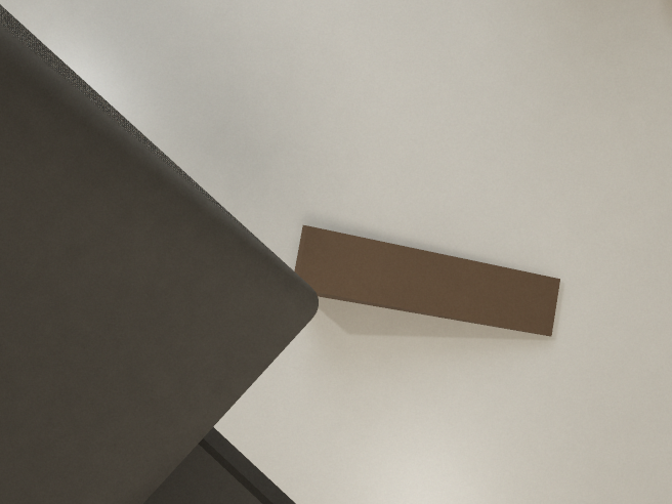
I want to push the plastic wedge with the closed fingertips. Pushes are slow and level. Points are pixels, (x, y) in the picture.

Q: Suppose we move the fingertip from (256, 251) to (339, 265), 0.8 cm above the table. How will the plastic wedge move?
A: It slides along with almost no turn.
